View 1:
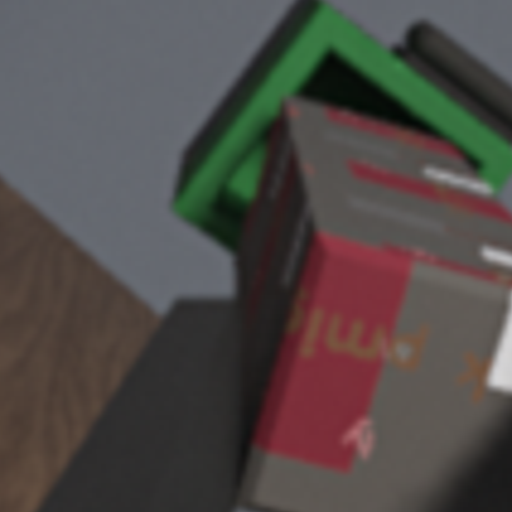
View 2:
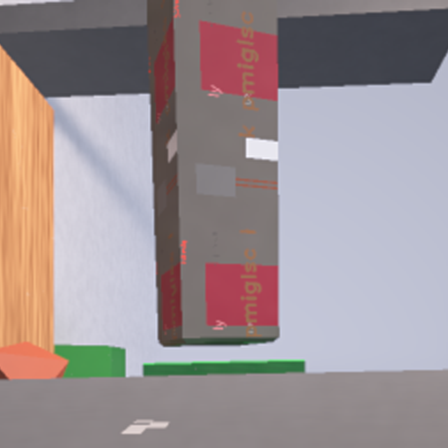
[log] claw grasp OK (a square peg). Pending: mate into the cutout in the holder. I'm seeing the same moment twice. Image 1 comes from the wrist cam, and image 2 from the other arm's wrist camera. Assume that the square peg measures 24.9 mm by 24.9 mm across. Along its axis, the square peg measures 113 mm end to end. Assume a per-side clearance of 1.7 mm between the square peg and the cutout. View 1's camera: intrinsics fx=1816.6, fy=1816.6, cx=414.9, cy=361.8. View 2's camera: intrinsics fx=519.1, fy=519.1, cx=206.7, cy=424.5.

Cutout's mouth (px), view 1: [348, 185]
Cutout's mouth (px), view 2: [223, 361]
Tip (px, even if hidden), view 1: [341, 200]

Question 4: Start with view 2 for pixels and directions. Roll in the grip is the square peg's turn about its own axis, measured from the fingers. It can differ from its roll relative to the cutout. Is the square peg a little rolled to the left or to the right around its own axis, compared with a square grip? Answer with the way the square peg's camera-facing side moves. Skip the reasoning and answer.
Left
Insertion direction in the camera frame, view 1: [-0.10, -0.24, 0.96]
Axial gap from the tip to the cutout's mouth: 4.4 mm

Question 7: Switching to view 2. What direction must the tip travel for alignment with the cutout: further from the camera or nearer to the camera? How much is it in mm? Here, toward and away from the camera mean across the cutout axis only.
Nearer, 0.1 mm
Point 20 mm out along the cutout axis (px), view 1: [357, 207]
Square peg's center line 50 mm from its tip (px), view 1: [365, 268]
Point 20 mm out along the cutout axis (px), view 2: [221, 283]
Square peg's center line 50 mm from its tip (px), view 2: [211, 144]
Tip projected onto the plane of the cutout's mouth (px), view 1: [339, 196]

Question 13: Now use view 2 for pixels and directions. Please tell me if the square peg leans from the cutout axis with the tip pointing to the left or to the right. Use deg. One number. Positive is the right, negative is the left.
0
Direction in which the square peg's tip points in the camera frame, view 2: [0.02, 0.99, 0.12]
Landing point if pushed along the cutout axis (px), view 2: [215, 361]

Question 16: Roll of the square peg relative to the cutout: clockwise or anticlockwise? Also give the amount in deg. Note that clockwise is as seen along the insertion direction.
Anticlockwise, 20°
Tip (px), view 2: [215, 344]

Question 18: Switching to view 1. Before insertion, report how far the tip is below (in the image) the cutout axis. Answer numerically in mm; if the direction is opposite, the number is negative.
1.6

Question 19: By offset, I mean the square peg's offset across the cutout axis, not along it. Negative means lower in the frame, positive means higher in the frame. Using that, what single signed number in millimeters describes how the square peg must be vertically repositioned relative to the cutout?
+1.6 mm
